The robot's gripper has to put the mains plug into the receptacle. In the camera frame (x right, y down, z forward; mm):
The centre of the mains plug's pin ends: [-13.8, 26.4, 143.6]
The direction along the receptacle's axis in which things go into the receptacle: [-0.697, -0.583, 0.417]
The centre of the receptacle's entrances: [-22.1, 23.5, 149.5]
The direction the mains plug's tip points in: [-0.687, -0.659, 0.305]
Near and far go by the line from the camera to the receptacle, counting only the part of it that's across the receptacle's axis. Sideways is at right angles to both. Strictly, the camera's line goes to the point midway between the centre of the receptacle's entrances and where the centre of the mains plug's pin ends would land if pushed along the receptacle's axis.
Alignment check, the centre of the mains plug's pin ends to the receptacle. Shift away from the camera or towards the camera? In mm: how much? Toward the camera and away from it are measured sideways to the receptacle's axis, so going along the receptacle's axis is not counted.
away, 2.6 mm
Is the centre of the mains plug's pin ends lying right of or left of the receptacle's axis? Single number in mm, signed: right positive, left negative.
2.6
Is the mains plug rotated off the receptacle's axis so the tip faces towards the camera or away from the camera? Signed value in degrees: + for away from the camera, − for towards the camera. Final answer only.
-7.5
